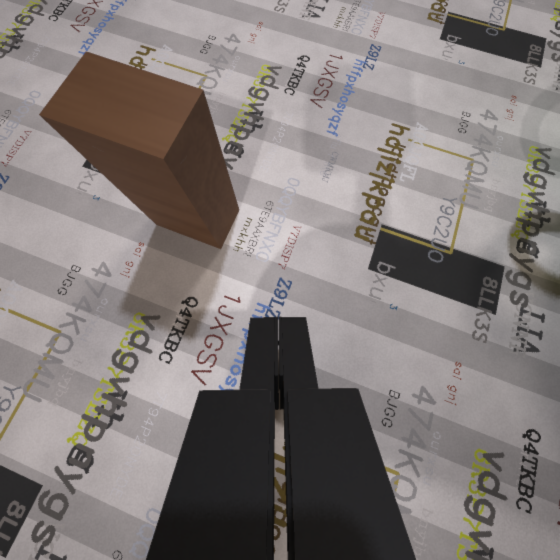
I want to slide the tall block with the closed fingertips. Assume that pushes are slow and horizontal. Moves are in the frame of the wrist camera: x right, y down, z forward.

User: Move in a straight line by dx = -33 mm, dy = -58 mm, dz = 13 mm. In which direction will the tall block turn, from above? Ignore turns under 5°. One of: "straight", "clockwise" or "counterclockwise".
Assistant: counterclockwise

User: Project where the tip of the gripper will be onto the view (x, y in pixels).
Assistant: (211, 208)

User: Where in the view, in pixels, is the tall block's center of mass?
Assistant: (172, 178)

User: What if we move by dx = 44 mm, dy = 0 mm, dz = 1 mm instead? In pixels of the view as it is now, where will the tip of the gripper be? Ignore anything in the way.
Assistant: (379, 331)

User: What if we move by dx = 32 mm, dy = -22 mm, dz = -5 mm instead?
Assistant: (355, 281)

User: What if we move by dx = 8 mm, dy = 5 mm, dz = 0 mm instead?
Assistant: (296, 343)

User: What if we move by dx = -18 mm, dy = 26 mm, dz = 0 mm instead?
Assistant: (237, 391)
